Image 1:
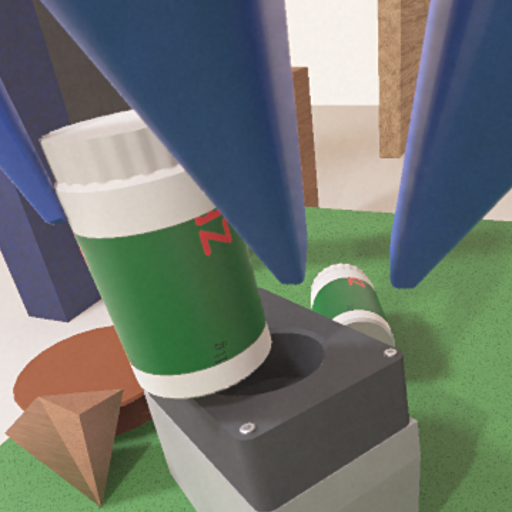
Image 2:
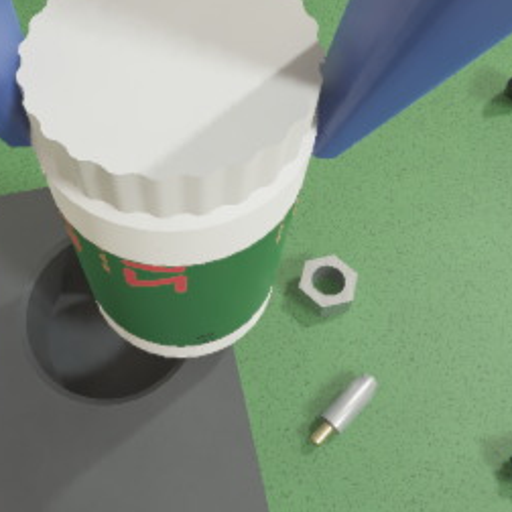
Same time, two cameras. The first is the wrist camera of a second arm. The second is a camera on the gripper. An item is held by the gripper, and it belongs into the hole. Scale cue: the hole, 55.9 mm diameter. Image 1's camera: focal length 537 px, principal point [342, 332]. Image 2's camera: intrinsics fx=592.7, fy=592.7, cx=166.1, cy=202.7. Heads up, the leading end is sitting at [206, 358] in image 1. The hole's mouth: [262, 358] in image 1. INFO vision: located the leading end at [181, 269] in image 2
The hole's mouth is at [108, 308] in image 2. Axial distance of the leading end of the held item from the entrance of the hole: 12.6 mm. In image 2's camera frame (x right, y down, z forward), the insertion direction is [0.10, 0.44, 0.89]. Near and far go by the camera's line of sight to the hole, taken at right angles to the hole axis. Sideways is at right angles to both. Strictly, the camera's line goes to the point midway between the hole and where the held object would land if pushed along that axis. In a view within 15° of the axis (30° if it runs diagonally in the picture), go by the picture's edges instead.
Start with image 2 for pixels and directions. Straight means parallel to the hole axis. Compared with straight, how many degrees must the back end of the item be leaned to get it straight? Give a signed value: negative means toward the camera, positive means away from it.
-2°

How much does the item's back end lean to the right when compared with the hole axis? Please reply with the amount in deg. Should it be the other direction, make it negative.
+4

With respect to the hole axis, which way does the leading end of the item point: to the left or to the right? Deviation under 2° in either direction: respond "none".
Left

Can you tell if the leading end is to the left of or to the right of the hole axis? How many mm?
Right, 25.6 mm

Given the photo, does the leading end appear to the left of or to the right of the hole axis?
Right
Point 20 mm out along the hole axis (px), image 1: [252, 317]
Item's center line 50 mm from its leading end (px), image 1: [167, 245]
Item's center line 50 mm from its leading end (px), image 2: [176, 183]
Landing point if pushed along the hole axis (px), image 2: [184, 283]
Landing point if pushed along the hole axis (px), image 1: [214, 384]
